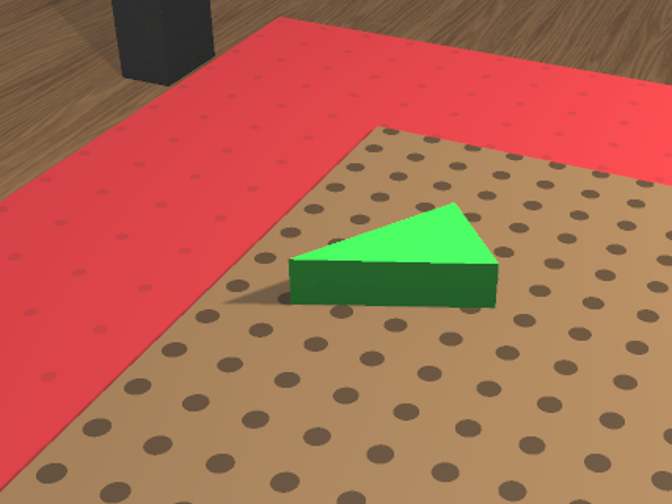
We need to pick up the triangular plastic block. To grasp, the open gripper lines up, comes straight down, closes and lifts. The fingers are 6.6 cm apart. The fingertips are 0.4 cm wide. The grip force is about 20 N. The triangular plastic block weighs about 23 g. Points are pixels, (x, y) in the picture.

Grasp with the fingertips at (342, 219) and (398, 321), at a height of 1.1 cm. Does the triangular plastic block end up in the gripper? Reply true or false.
true
